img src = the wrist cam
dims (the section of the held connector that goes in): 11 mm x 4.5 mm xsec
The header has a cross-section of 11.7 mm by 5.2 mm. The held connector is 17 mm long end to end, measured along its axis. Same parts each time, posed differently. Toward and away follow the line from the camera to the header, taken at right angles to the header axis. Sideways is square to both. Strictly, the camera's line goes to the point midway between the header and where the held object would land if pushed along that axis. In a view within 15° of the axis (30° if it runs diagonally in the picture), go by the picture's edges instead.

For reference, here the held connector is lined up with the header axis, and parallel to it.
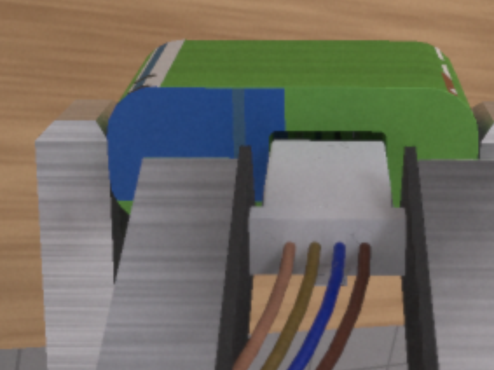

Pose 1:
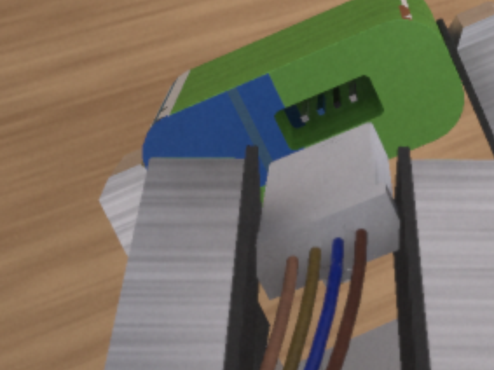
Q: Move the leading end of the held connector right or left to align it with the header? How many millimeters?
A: 0 mm

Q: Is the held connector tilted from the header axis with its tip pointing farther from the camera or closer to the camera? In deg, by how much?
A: 0 deg
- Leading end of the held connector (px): (328, 161)
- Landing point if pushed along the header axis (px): (328, 112)
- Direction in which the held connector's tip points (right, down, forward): [0.02, -0.24, 0.97]

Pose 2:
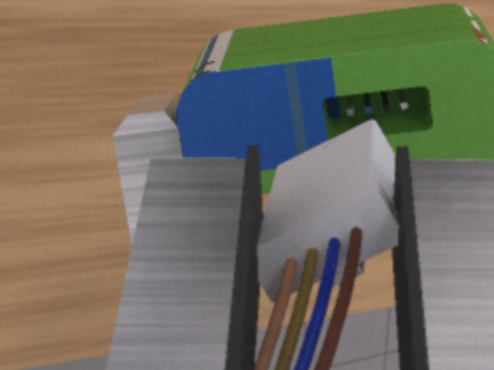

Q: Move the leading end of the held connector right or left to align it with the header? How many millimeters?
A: Right, 5 mm

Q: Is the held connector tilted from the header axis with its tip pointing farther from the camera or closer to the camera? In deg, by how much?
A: 0 deg
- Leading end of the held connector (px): (335, 160)
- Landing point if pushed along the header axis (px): (334, 119)
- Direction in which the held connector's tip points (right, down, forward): [0.07, -0.25, 0.97]

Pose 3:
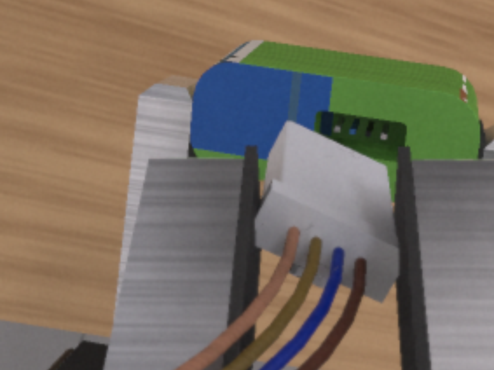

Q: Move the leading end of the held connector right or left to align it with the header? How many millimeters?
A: Right, 2 mm

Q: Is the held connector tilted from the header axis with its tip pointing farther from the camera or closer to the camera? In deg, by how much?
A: Closer, 3 deg
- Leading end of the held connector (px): (327, 161)
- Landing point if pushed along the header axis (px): (355, 99)
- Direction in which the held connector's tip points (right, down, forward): [0.01, -0.24, 0.97]

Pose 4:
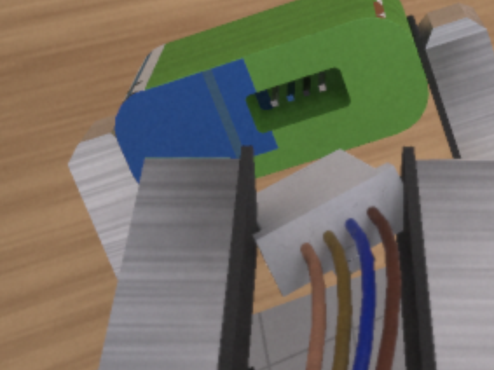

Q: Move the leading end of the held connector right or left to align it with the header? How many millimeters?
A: Left, 1 mm

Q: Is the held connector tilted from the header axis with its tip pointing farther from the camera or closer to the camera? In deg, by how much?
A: Farther, 19 deg
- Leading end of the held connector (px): (301, 194)
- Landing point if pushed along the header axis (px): (303, 115)
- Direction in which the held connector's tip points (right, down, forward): [-0.20, 0.03, 0.98]

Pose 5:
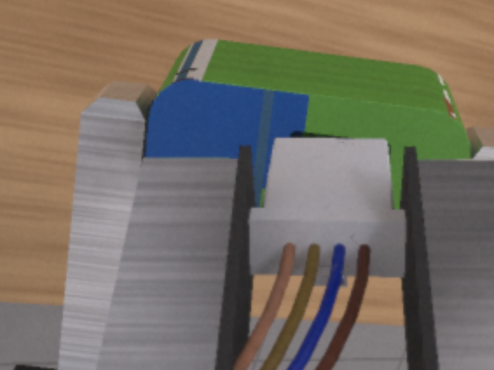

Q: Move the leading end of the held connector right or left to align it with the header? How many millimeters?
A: Right, 1 mm

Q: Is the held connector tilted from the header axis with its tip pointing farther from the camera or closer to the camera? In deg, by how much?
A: Closer, 2 deg
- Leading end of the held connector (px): (330, 158)
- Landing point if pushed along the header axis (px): (330, 107)
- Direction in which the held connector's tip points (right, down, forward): [0.03, -0.27, 0.96]

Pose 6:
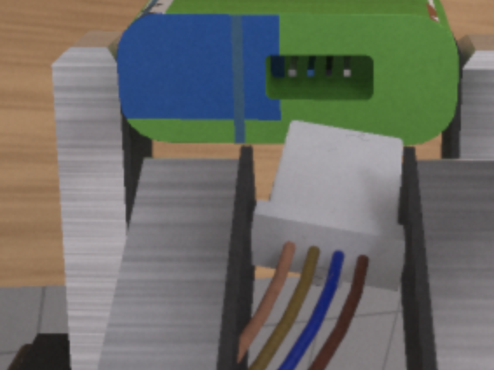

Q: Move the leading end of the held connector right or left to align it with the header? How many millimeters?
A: Left, 3 mm

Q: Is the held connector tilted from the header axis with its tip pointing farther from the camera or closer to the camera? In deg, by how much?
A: Closer, 5 deg
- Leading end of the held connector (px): (343, 147)
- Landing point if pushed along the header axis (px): (344, 106)
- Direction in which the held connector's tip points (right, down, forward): [0.11, -0.36, 0.93]

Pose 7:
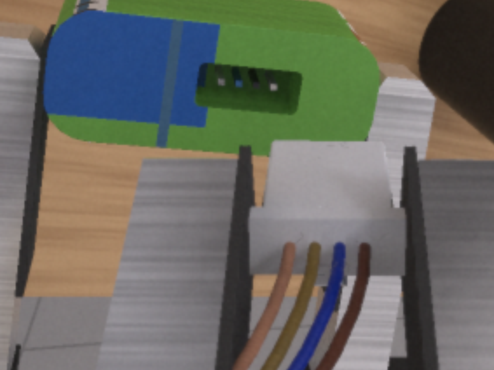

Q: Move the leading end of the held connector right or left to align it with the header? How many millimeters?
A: Left, 5 mm

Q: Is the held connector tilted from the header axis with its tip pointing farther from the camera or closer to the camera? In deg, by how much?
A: Farther, 4 deg
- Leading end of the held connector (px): (327, 161)
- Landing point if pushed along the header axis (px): (303, 106)
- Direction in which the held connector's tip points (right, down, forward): [0.01, -0.24, 0.97]
